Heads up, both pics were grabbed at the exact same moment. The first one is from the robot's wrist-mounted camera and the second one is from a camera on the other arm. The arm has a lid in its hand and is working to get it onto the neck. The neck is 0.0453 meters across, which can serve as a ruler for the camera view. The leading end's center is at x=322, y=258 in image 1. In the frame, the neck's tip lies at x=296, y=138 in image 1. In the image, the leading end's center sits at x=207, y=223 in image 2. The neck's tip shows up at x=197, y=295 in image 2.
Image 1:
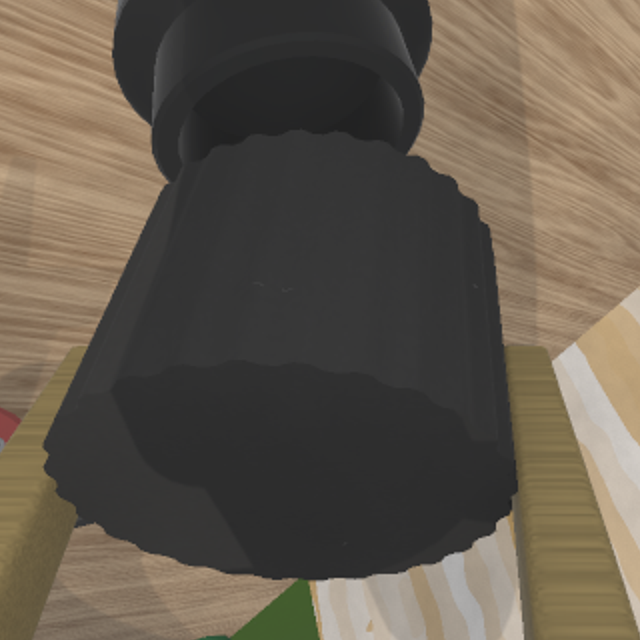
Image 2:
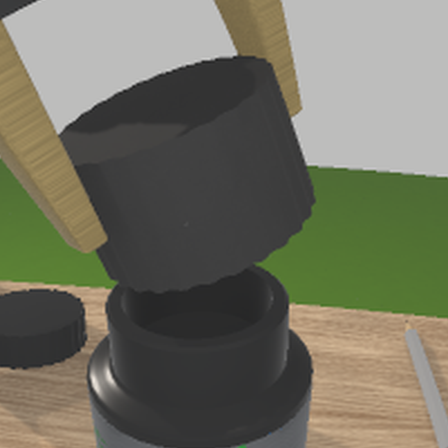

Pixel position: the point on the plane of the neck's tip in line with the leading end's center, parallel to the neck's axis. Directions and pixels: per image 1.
x=304, y=151
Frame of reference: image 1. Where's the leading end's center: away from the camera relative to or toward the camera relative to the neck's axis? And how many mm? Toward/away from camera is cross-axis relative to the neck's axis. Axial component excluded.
away, 3.8 mm
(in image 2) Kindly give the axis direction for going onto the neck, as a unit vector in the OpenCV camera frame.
[0.12, 0.83, 0.55]
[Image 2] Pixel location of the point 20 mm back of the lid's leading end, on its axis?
x=174, y=146
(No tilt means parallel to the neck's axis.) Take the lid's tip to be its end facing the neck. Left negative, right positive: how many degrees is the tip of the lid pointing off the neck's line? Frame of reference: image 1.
16°
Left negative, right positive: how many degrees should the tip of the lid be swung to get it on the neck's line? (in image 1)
-16°
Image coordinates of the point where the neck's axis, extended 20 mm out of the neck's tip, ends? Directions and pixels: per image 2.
x=193, y=221
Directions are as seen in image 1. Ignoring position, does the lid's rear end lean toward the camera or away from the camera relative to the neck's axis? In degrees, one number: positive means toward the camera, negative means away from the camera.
8
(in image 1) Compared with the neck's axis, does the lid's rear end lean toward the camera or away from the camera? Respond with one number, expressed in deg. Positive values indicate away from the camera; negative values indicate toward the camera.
-8
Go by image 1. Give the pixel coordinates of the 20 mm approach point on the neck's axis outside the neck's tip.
x=313, y=243
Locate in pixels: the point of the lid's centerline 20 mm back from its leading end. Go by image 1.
x=300, y=396
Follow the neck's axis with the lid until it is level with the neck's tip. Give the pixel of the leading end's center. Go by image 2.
x=209, y=300
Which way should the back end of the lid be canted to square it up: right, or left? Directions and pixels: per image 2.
It should be canted right.
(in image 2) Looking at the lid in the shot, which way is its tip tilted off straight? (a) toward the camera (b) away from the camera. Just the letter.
b
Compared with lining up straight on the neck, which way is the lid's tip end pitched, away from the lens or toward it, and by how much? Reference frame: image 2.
Away from the lens, 3°
